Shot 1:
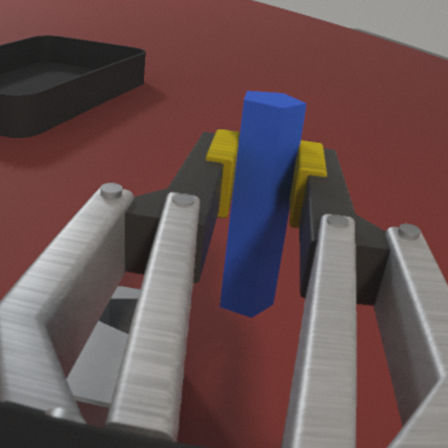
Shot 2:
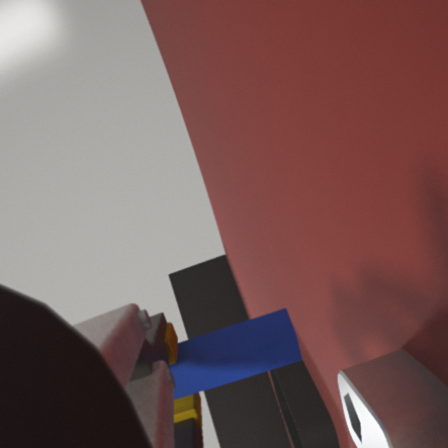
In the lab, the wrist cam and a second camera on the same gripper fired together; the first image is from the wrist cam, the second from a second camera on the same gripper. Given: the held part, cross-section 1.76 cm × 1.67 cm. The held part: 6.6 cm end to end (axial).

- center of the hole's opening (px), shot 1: (128, 314)
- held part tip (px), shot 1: (244, 300)
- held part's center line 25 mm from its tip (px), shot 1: (254, 232)
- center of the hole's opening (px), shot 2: (353, 417)
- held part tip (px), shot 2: (293, 333)
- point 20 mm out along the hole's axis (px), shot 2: (302, 434)
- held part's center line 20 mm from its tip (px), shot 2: (236, 352)
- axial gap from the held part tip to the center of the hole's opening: 13.7 mm
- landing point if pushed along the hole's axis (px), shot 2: (332, 320)
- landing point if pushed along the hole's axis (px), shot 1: (240, 332)
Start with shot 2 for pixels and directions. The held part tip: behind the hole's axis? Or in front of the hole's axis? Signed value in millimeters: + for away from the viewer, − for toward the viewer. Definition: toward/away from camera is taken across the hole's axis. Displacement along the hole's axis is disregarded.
-18.1
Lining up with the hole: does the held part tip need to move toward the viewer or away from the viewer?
away
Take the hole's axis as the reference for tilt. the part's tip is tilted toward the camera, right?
yes
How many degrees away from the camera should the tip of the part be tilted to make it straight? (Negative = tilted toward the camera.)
2.3°
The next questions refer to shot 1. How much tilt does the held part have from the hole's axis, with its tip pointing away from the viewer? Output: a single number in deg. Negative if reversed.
-2.5
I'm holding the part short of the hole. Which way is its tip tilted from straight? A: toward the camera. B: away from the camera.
A
